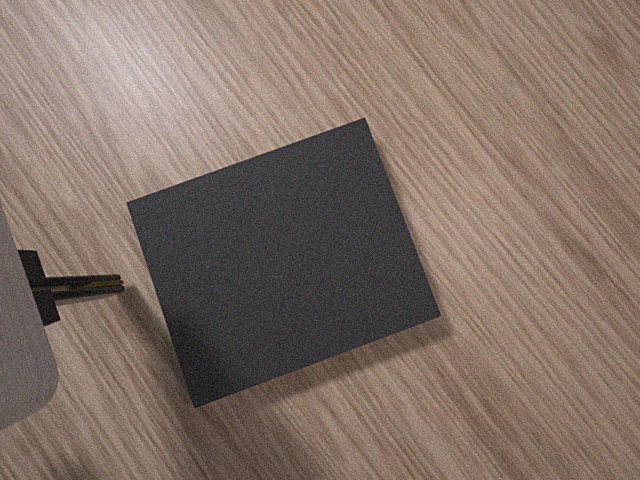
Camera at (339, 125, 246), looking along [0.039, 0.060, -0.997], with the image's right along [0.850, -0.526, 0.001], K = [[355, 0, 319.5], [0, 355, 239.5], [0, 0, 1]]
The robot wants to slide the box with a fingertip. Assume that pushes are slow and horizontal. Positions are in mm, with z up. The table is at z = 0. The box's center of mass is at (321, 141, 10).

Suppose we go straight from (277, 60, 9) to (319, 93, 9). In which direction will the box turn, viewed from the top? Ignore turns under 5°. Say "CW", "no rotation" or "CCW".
CCW
